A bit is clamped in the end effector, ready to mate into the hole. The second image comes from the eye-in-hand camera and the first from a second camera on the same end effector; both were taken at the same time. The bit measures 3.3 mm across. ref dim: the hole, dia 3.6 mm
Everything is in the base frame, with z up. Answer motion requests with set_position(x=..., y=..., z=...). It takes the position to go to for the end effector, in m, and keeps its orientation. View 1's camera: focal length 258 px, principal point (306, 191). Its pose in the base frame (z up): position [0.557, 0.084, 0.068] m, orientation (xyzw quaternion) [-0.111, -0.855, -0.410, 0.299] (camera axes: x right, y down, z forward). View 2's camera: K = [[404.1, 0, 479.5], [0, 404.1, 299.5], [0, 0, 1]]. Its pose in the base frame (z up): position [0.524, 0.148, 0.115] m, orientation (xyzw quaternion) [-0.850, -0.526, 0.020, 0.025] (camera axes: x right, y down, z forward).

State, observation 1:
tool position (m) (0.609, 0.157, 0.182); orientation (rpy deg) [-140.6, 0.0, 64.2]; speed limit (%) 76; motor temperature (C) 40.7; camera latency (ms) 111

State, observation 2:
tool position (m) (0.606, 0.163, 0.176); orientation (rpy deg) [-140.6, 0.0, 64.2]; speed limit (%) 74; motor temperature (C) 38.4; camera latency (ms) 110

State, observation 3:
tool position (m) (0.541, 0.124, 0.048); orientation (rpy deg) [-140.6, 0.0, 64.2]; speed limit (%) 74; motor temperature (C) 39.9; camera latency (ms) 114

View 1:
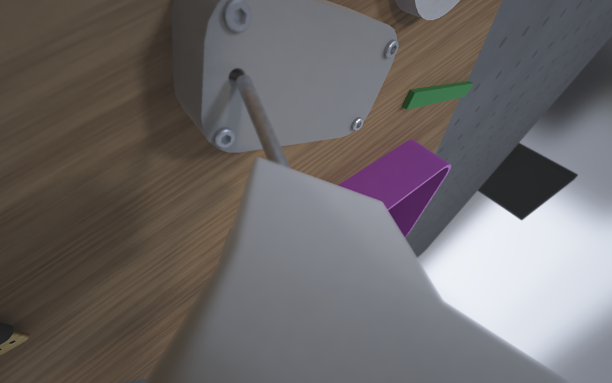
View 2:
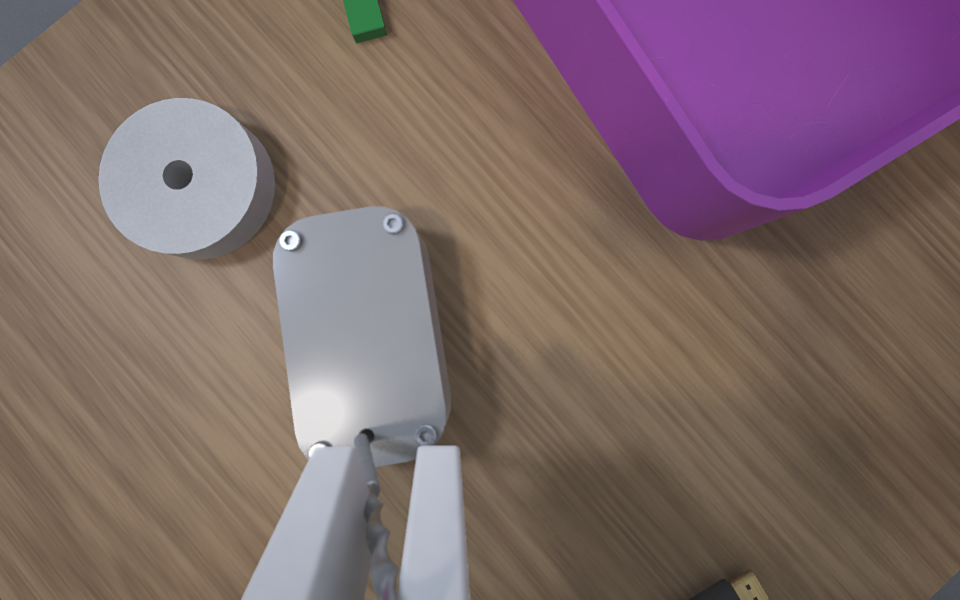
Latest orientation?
[-140.6, 0.0, 64.2]
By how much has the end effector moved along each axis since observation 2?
(-0.065, -0.039, -0.128)
